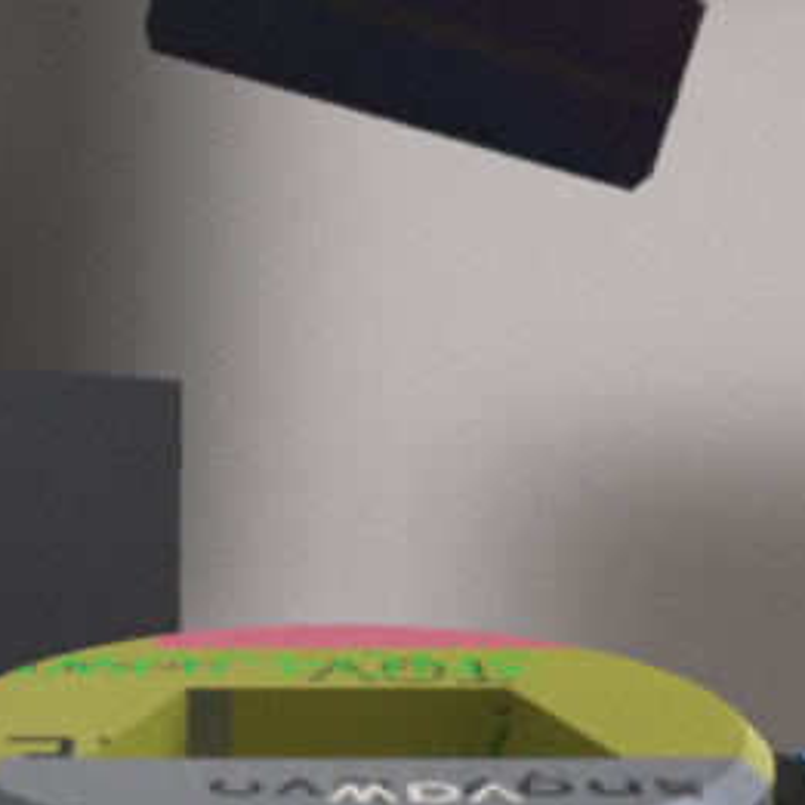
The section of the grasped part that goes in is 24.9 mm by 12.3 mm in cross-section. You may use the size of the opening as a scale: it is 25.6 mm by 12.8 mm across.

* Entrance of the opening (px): [352, 721]
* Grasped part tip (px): [365, 107]
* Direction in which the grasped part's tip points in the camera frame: [-0.29, 0.92, 0.28]
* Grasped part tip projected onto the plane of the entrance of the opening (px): [360, 709]

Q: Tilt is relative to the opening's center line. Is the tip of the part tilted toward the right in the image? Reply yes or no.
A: no

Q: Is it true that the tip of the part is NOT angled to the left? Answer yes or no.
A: no

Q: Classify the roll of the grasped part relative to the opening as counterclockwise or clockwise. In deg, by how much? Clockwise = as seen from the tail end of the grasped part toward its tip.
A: Counterclockwise, 13 degrees

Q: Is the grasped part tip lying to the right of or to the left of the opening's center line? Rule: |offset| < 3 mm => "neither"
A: neither

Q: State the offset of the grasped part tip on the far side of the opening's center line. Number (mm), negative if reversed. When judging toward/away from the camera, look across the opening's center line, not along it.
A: 2.3

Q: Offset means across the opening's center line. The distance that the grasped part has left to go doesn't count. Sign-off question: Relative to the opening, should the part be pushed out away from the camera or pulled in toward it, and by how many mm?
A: In toward the camera, 2.3 mm
